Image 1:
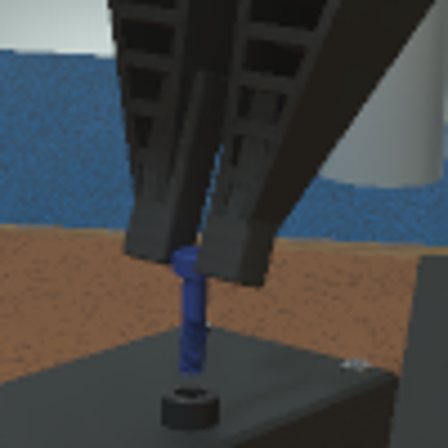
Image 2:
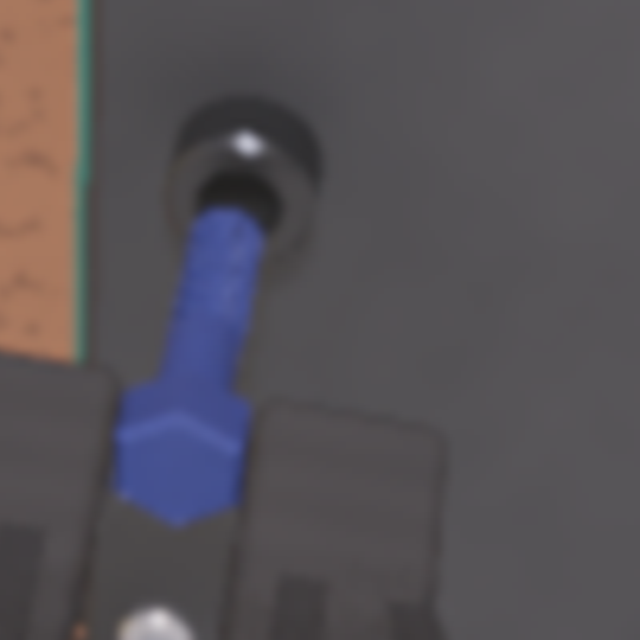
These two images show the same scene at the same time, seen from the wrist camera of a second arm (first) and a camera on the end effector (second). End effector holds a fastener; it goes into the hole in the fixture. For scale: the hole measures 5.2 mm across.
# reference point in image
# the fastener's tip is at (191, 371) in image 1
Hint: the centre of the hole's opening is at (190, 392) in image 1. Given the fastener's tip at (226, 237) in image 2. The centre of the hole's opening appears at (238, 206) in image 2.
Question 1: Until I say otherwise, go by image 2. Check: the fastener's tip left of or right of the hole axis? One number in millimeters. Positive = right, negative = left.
-0.3
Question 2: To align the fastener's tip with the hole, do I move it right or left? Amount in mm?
right, 0.3 mm
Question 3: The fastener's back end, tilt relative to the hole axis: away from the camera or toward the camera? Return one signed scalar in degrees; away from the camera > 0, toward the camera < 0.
0
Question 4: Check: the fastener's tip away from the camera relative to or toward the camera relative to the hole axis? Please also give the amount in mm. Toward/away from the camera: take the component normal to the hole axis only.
toward, 0.3 mm
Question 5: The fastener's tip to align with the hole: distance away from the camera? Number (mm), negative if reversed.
0.3
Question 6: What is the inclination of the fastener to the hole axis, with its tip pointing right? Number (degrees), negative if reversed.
0
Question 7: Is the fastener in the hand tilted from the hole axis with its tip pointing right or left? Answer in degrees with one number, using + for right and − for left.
0
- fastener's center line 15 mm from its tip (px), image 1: (195, 277)
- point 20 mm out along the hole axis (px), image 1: (196, 267)
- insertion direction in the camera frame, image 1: [-0.06, 0.99, 0.15]
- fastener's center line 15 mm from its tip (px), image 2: (188, 418)
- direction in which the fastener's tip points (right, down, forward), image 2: [0.10, -0.43, 0.90]
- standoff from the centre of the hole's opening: 3.5 mm
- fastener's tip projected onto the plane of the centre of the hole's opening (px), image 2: (234, 200)
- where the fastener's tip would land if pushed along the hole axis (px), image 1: (190, 393)
